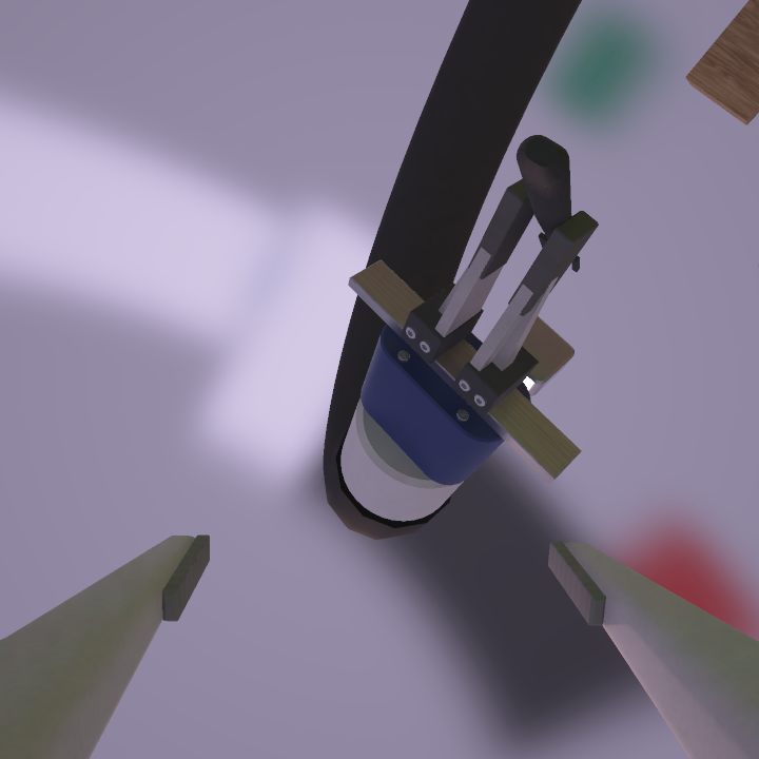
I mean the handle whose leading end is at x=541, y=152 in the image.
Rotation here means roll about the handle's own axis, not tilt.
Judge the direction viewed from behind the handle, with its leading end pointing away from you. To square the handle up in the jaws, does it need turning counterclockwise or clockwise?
counterclockwise
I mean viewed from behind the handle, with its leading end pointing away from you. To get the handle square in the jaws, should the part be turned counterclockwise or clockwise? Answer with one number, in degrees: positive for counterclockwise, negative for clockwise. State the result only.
6.7
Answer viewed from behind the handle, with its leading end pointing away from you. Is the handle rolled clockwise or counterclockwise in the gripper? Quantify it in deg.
clockwise, 6.7 degrees
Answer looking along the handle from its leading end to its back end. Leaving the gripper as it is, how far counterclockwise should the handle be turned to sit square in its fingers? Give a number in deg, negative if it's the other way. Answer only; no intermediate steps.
-6.7
